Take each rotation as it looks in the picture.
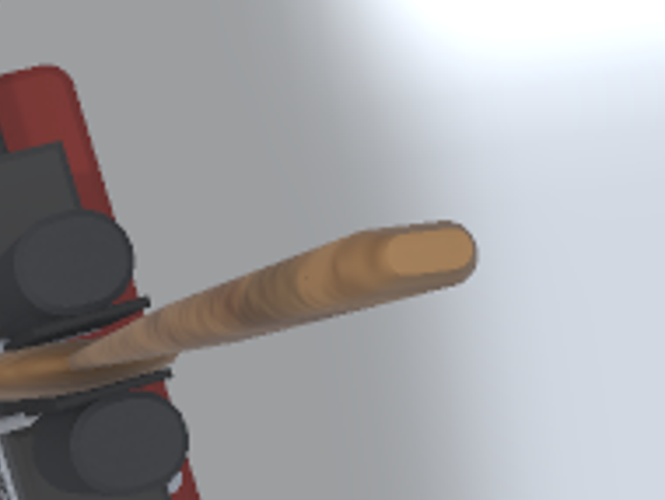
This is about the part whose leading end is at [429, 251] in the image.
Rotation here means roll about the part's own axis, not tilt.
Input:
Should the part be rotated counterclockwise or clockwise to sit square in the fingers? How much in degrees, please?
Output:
Counterclockwise, 8°
